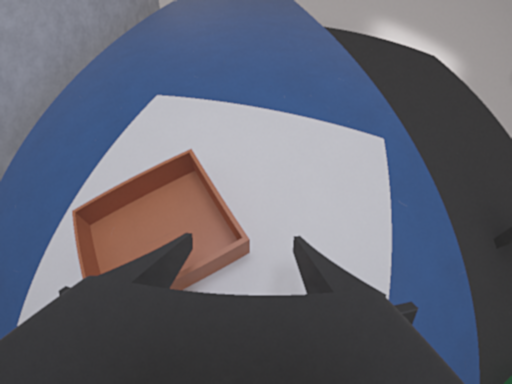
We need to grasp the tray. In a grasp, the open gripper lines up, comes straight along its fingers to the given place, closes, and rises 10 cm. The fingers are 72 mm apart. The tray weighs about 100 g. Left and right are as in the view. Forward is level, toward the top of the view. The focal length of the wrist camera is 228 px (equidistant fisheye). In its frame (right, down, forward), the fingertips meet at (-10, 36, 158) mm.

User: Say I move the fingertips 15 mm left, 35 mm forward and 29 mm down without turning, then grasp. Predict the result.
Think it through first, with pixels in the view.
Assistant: Open fingertips: (188, 216) and (267, 218)
Their height above the table: 17 mm
Way in: clear.
The fingers overlap it by 26 mm from their tips.
Width at the pads: 22 mm
Once gripped, the pads press on it head-on.
Weight: about 100 g
Center of mass: (151, 235)
The pads can hold that.
Answer: It's held firmly, and lifts cleanly.

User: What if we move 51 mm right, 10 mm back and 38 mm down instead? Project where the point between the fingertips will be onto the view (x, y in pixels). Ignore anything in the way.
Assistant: (303, 268)

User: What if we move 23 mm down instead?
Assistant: (243, 252)
